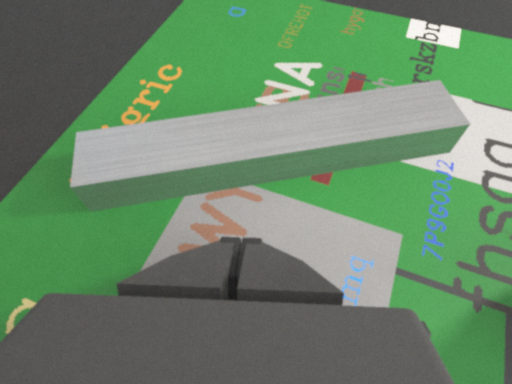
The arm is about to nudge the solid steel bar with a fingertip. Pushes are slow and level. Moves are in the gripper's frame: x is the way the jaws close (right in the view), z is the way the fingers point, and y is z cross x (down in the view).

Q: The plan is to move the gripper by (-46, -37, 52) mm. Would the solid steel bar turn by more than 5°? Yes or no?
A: Yes
